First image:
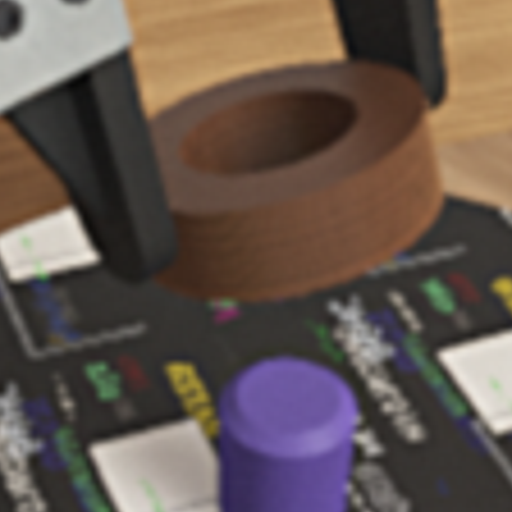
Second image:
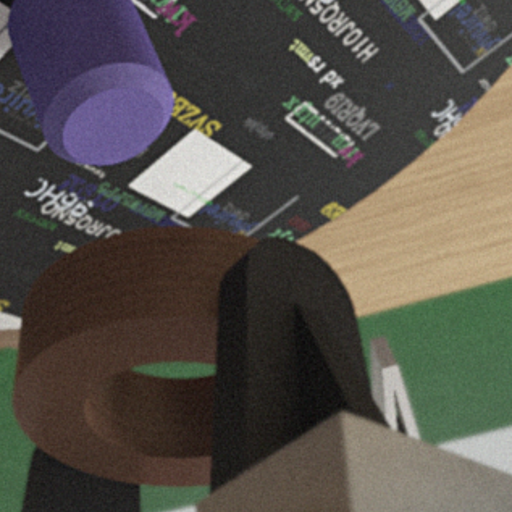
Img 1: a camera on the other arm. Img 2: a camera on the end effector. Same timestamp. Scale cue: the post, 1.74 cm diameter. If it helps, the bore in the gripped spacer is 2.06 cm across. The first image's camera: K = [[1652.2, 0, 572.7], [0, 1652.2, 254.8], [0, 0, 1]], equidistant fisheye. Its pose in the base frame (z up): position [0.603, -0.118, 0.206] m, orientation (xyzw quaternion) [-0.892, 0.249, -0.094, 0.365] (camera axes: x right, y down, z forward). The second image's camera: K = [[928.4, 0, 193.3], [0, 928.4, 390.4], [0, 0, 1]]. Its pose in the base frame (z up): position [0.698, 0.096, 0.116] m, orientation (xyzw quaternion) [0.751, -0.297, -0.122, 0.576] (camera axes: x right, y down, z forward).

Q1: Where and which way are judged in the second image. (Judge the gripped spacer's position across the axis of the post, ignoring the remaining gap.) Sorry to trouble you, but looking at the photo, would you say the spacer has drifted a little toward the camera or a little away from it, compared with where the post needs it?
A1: away

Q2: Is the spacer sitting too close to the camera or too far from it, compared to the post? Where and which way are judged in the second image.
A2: Too far

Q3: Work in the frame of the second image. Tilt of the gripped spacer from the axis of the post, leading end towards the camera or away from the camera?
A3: Away

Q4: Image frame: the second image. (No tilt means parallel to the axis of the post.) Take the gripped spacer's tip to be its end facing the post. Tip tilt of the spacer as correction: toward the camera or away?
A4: As correction, the tip should be tilted 10° toward the camera.

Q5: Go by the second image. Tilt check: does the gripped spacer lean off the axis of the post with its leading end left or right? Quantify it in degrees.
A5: Right, 17°
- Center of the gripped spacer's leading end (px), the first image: [290, 217]
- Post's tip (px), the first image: [288, 396]
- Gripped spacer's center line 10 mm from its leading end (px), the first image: [270, 140]
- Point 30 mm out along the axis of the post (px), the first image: [305, 210]
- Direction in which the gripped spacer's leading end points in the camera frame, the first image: [0.14, 0.85, 0.51]
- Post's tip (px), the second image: [113, 128]
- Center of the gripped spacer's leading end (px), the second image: [179, 329]
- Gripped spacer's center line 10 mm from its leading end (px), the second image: [179, 404]
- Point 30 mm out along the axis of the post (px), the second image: [191, 321]
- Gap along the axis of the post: 3.0 cm
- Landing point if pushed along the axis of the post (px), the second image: [104, 139]
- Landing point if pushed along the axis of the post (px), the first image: [275, 401]

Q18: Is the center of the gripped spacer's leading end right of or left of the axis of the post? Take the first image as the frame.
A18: Left

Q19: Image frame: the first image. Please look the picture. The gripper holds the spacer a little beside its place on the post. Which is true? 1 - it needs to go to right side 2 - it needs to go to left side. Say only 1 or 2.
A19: 1

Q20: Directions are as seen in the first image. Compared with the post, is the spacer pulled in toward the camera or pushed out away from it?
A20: Pulled in

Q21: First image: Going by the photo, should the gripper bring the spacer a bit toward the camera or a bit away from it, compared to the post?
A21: A bit away from the camera, 1 mm.
